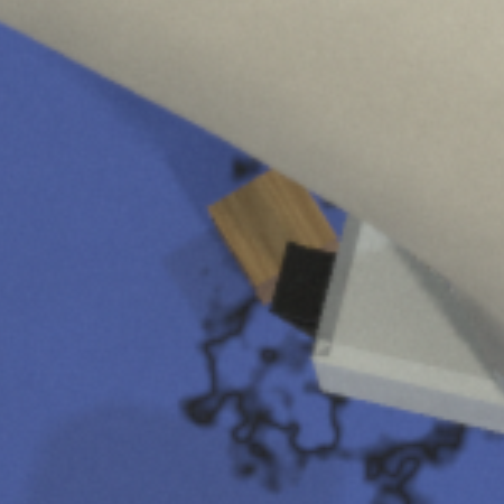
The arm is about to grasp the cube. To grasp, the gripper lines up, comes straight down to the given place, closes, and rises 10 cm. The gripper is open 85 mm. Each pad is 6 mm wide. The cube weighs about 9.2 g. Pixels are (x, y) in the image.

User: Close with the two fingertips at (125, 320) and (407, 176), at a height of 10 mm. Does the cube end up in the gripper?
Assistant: Yes.
